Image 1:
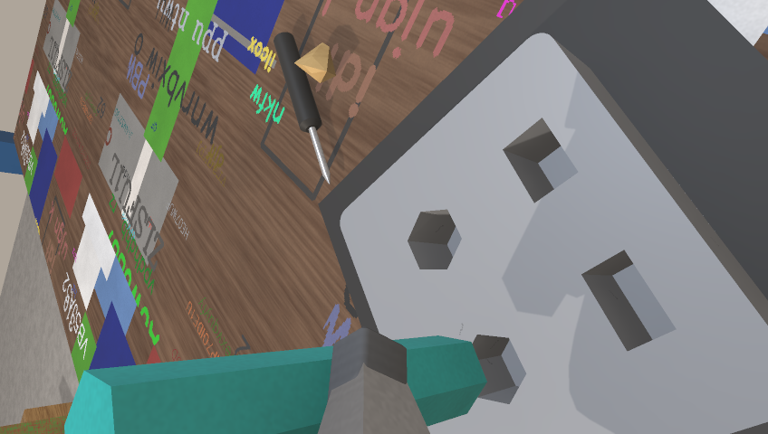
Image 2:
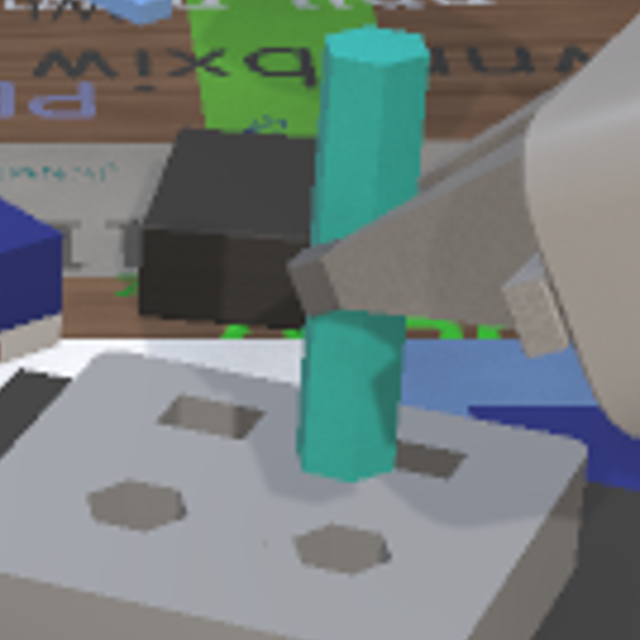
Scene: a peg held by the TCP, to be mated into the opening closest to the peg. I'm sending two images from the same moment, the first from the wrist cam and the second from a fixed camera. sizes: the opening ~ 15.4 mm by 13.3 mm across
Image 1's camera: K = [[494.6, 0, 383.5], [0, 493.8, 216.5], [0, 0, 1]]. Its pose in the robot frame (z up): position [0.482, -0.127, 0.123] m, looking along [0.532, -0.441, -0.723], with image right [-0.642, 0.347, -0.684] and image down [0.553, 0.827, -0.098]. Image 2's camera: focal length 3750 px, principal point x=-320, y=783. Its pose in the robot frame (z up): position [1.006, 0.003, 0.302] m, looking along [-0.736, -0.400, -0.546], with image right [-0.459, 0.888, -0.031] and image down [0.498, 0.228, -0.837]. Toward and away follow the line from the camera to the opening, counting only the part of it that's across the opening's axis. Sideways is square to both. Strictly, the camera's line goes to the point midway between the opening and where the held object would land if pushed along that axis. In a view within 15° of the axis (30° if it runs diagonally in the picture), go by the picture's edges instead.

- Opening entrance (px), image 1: x=492, y=368
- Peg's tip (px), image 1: x=452, y=373
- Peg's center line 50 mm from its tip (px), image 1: x=208, y=422
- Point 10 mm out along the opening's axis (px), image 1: x=466, y=374
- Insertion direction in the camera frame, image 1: [0.68, 0.10, 0.72]
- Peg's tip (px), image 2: x=344, y=459
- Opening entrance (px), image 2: x=342, y=549
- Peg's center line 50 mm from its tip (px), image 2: x=369, y=132
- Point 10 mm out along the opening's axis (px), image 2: x=346, y=488
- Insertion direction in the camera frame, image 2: [0.03, 0.84, 0.55]
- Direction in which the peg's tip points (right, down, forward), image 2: [0.02, 0.85, 0.52]
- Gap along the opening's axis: 14.5 mm
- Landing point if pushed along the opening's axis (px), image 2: x=338, y=547
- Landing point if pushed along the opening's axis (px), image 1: x=492, y=364
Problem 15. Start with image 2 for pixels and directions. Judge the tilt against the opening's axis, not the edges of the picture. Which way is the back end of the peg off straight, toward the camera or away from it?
Away from the camera, by 2°.
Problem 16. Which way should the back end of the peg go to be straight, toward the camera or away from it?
Toward the camera, by 2°.
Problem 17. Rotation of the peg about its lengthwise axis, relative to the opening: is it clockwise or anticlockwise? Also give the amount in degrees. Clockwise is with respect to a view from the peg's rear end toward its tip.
Clockwise, 3°
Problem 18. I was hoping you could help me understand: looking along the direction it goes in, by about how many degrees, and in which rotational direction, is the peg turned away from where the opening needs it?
3° clockwise
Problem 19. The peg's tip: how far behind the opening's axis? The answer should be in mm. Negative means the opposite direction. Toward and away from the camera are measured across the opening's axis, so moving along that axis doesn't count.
0.5
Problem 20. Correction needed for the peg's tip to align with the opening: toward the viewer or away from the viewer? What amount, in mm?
Toward, 0.5 mm
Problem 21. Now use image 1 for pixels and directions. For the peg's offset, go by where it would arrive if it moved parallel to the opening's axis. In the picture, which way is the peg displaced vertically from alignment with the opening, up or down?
Up
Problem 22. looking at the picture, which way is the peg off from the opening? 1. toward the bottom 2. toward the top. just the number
2
